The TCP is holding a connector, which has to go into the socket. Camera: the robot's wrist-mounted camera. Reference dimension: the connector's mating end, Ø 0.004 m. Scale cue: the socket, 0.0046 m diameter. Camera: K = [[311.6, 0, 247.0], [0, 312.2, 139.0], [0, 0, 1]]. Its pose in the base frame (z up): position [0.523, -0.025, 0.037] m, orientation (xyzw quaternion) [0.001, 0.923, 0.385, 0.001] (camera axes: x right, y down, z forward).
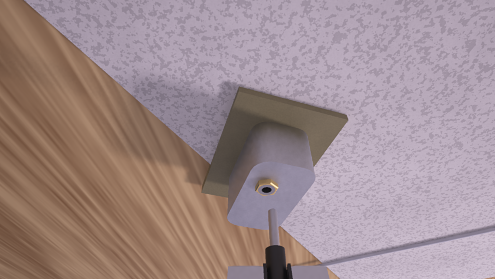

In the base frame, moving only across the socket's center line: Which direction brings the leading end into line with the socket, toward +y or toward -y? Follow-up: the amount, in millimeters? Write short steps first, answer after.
Move to the right ≈ -2.0 mm, along [-1.00, -0.08, 0.00]
Move away from the viewer ≈ -0.7 mm, along [-0.08, 1.00, 0.00]
y: -2.0 × -0.08 + -0.7 × 1.0 = -0.5 mm
So: 0.5 mm -y
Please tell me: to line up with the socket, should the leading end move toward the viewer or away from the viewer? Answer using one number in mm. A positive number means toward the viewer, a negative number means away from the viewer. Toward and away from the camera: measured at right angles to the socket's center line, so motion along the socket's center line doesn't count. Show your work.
Leading end at [272, 210], socket at [266, 189]
Gap along the axis ≈ 10.3 mm
Pushed straight in, it lands at [271, 190]
Its miss has a component of 0.9 px away from the viewer
Scale that way ≈ 1.28 px/mm
Offset = 0.9 / 1.28 = 0.7 mm
So: 0.7
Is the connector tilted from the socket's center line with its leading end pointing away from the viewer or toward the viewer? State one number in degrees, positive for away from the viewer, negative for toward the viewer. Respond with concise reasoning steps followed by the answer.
If it were straight, the connector would be seen about 58° from end-on
It's seen about 58° from end-on
Its tail end leans 58 - 58 = 0°
So: 0
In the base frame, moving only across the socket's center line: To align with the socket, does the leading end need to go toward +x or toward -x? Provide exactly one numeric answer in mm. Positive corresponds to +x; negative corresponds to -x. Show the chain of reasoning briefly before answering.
Move to the right ≈ -2.0 mm, along [-1.00, -0.08, 0.00]
Move away from the viewer ≈ -0.7 mm, along [-0.08, 1.00, 0.00]
x: -2.0 × -1.0 + -0.7 × -0.08 = 2.1 mm
So: 2.1
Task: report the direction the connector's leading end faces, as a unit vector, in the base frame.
[0.00, 0.01, -1.00]
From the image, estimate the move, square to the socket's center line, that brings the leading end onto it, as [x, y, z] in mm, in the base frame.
[2.1, -0.5, 0.0]
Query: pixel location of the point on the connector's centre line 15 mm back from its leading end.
[274, 242]
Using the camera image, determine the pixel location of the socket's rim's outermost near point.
[266, 186]
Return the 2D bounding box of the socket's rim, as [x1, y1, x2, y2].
[261, 186, 271, 192]
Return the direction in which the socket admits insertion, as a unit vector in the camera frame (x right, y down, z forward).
[0.00, -0.71, 0.70]
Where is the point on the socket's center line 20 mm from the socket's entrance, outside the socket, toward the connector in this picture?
[268, 229]
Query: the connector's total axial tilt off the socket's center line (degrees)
0
